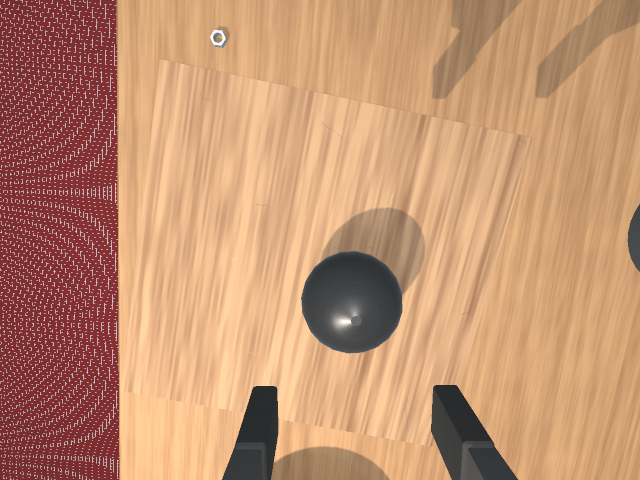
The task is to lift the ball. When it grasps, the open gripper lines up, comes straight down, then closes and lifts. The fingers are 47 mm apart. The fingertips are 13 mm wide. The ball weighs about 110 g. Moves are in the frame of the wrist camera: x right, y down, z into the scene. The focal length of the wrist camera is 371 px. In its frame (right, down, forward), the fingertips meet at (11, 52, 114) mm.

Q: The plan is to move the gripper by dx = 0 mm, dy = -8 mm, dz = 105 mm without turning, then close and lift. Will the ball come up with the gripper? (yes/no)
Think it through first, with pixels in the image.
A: Open fingertips: (298, 315) and (378, 314)
Their height above the table: 77 mm
Way in: clear.
Between the pads: nothing. They close 7 mm short of it.
Answer: no

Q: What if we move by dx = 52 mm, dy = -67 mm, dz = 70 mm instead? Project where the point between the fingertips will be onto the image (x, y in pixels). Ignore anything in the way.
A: (447, 208)

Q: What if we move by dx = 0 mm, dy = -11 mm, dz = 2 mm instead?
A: (354, 371)

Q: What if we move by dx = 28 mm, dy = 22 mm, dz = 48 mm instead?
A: (408, 408)
